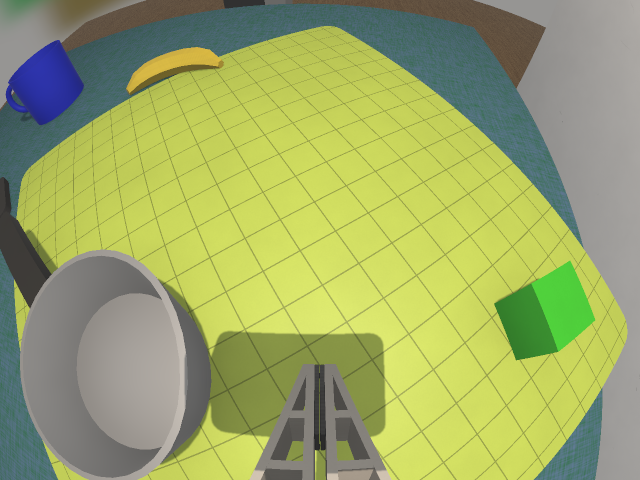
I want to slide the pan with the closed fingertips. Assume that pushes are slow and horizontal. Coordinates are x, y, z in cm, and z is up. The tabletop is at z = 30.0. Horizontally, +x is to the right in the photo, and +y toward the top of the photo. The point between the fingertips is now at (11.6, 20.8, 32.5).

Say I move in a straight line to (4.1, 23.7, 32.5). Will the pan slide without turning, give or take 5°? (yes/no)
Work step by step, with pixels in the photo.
The push goes from (319, 375) to (168, 305).
In the photo, it goes mostly left.
The center of mass is at (106, 357). Projected to the push's height, it's at (98, 355).
The push's line passes above the center of mass.
Pushing left, above the center of mass, turns it counterclockwise.
Answer: no

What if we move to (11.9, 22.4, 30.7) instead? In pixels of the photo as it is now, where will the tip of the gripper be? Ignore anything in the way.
(324, 345)

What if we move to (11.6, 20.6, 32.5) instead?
(319, 380)

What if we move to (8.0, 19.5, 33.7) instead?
(228, 404)
